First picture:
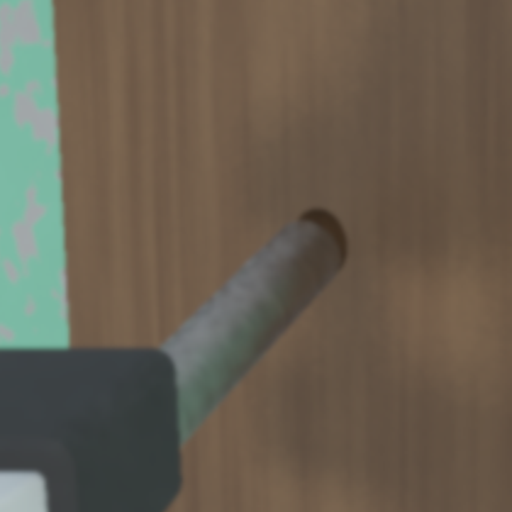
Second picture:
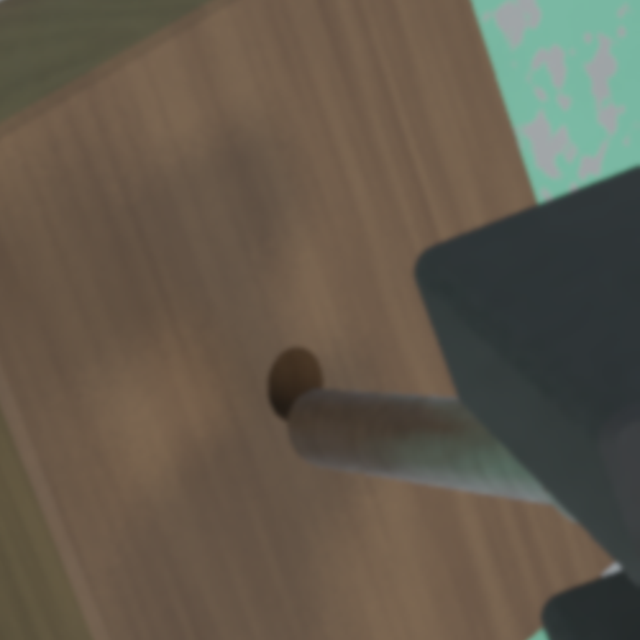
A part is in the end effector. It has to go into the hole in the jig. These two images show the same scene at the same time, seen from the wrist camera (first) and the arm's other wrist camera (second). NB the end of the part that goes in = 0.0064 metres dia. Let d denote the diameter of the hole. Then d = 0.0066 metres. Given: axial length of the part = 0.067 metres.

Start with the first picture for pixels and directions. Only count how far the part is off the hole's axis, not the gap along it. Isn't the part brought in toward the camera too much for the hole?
Yes
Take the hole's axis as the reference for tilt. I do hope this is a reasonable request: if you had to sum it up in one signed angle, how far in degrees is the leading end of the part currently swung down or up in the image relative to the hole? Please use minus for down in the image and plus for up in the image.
+19°
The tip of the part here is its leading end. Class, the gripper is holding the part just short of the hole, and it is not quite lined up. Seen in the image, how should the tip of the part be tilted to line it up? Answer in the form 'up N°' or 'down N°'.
down 19°
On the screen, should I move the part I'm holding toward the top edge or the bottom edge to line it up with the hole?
top
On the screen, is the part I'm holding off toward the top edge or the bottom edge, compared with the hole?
bottom
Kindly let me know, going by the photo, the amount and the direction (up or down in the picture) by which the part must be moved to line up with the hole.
Up, 1 mm
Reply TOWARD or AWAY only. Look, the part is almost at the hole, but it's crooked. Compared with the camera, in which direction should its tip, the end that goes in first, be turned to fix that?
TOWARD
